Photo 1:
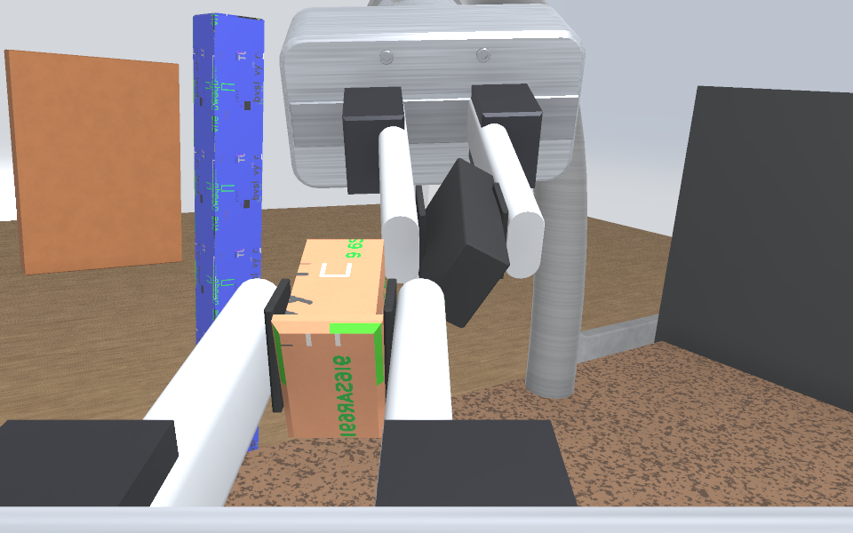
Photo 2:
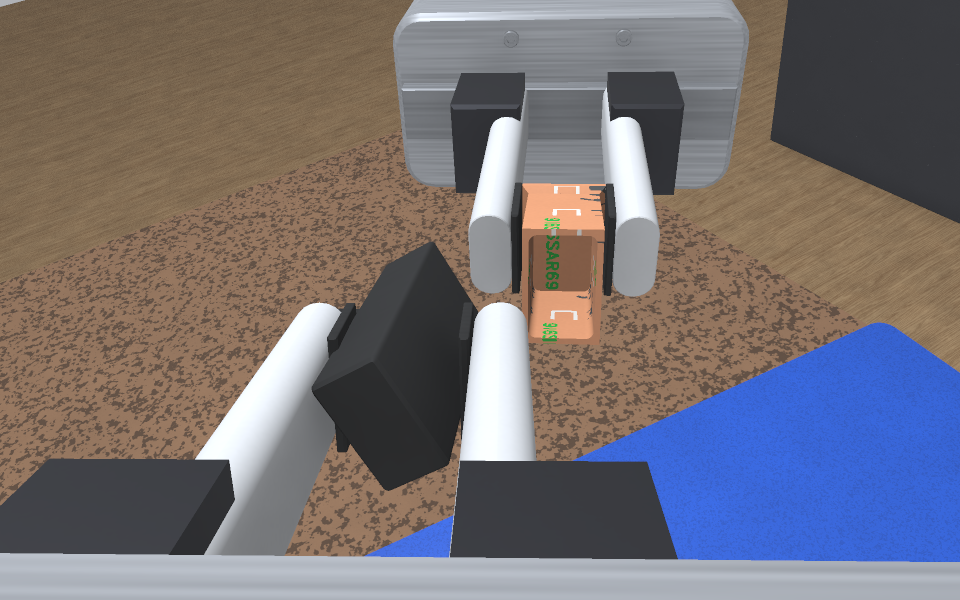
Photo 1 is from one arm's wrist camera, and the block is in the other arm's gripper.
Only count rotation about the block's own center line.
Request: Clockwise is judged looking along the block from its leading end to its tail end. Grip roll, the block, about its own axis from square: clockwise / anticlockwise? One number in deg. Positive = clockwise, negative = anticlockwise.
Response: 30

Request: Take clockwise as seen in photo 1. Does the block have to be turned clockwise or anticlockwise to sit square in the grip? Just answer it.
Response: Anticlockwise
